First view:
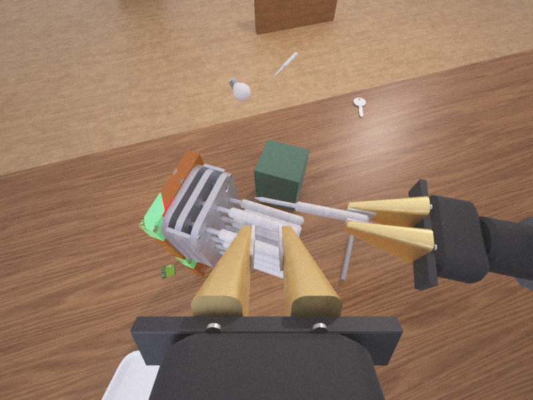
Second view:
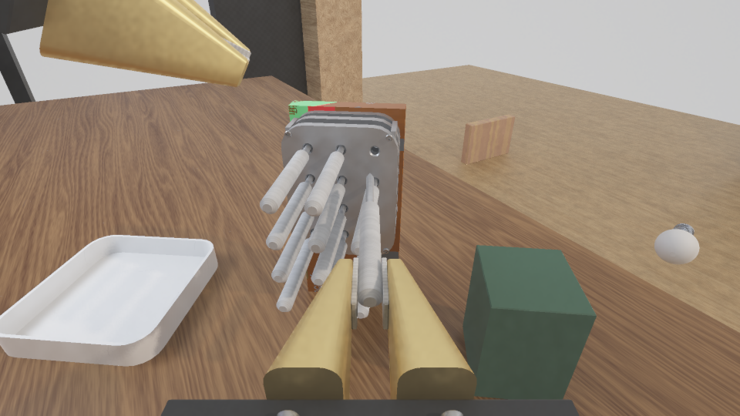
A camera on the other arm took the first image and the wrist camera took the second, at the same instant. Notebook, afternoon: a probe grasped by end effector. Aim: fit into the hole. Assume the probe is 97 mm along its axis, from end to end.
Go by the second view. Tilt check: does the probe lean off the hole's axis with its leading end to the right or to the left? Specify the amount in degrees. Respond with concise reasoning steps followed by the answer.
Leading end at (370, 173)
50 mm back along its center line: (370, 223)
If it were straight, that would be at (357, 223)
The difference has a component of 12.5 px to the right
At about 2.35 px/mm, that's 12.5 / 2.35 = 5.3 mm
Its tail end leans asin(5.3 / 50) = 6° that way, so its leading end points to the left
Answer: Left, 6°
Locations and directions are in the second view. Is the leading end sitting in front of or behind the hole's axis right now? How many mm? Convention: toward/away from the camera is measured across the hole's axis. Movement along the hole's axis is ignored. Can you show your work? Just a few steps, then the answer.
The second view: leading end at (370, 173), hole at (374, 151)
The first view: leading end at (254, 198), hole at (227, 188)
Let g be the gap along the axis, d the offset away from the second view's camera, and s the offset to the right in the second view
s ≈ 0.6 mm
In the second view it looks 12.0 mm out along the axis: 0.38 g + 0.92 d = 12.0
In the first view it looks 25.1 mm out along the axis: 0.94 g + 0.25 d + 0.21 s = 25.1
Solving: g = 25.9 mm, d = 2.3 mm
Answer: Behind, 2.3 mm
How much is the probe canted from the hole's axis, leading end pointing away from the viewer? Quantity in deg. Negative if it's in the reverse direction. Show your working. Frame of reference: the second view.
If it were straight, the probe would be seen about 26° from end-on
It's seen about 25° from end-on
Its tail end leans 26 - 25 = 1° toward the viewer, so its leading end points away from the viewer
Answer: 1
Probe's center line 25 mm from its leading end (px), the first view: (282, 203)
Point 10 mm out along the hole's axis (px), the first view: (237, 191)
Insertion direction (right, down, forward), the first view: [-0.94, -0.28, 0.18]
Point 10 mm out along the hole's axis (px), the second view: (372, 157)
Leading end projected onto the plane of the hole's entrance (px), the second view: (374, 155)
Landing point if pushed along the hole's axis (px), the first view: (227, 189)
